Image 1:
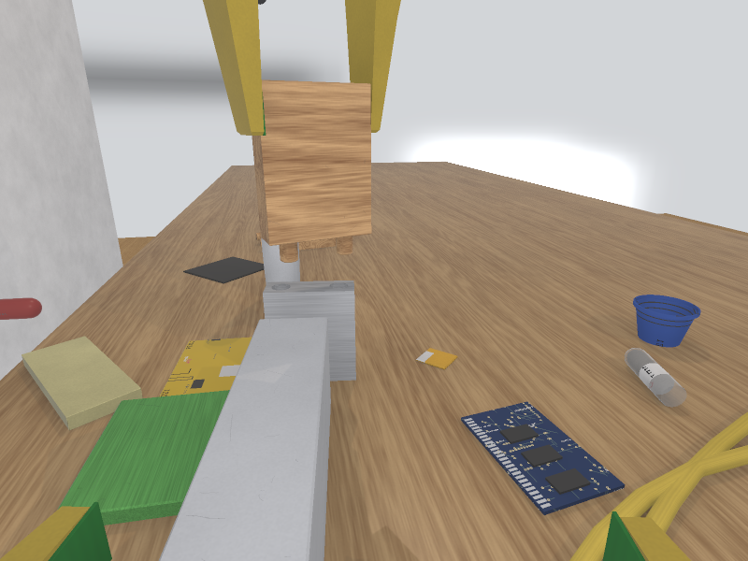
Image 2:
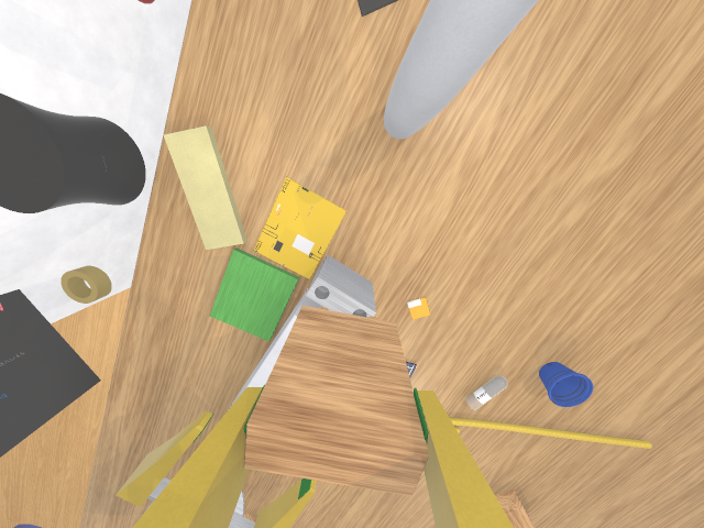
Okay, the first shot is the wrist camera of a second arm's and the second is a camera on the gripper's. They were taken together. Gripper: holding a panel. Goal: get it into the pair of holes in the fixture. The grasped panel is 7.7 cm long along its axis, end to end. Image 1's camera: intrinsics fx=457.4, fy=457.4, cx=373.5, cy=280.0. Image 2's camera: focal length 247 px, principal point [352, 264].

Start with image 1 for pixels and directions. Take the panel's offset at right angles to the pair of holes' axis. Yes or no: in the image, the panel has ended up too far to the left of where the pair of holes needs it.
No
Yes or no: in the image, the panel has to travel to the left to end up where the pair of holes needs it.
Yes
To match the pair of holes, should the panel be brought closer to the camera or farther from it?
Closer
